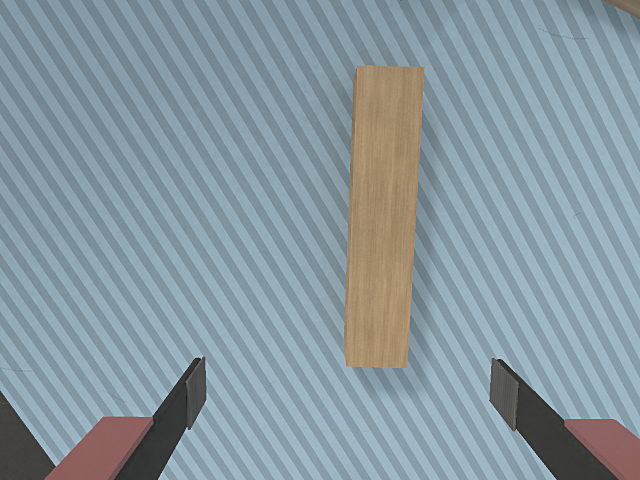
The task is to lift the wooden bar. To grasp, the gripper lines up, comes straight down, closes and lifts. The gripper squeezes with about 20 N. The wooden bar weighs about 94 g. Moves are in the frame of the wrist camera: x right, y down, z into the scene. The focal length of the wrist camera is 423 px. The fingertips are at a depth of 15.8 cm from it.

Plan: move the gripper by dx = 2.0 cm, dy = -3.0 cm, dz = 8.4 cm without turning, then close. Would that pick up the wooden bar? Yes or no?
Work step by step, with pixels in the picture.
Open fingertips: (281, 277) and (466, 278)
Their height above the table: 1.8 cm
Way in: clear.
The fingers overlap it by 1.0 cm from their tips.
Width at the pads: 3.4 cm
Once gripped, the pads press on it head-on.
Weight: about 94 g
Center of mass: (379, 221), 3.2 cm horizontally from the middle of where it's gripped
The pads can hold that.
Answer: Yes
